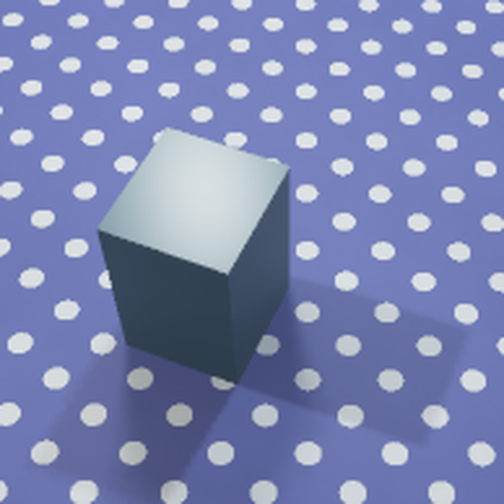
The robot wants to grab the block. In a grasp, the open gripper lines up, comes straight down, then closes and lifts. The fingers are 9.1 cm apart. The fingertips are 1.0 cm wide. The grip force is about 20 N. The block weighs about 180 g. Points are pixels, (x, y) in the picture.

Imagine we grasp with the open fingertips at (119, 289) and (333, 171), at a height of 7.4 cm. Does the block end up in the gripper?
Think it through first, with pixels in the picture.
Way in: clear.
Between the pads: nothing. They close 0.2 cm short of it.
Answer: No.
